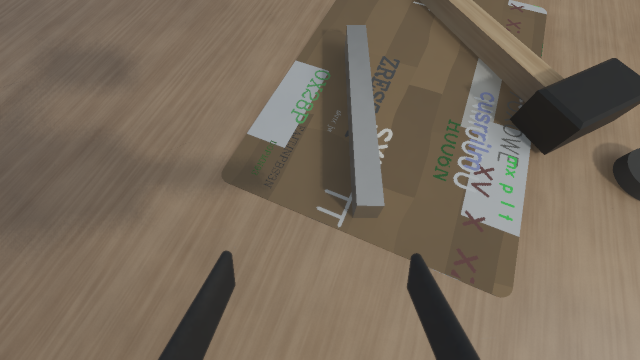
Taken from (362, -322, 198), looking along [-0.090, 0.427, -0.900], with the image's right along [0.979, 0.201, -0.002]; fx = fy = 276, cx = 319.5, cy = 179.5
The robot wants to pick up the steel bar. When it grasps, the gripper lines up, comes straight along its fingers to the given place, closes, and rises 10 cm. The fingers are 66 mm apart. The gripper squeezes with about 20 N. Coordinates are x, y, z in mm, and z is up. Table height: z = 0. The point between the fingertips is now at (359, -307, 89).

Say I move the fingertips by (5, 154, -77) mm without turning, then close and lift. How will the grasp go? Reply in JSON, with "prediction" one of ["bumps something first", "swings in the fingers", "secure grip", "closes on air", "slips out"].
{"prediction": "secure grip"}

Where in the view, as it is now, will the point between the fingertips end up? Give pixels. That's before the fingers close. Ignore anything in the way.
(362, 103)

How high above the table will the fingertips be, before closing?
11 mm

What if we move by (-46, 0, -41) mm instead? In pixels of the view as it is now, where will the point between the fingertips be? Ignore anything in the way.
(236, 262)

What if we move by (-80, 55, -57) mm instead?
(221, 173)

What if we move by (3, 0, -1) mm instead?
(328, 271)

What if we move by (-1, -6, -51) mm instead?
(317, 293)
